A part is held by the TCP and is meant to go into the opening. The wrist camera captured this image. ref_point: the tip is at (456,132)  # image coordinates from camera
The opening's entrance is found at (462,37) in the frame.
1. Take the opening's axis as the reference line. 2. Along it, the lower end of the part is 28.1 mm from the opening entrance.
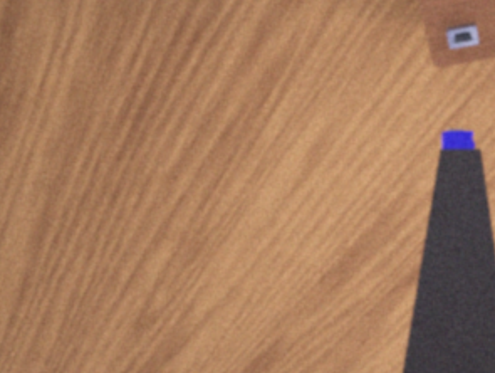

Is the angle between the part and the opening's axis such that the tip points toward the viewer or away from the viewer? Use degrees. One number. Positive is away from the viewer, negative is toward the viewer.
-1
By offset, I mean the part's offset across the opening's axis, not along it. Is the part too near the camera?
No
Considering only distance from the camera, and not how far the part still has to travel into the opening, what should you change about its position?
Move it closer to the camera
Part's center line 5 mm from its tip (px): (457,141)
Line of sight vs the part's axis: 35°
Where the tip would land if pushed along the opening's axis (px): (452,89)
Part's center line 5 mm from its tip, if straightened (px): (457,141)
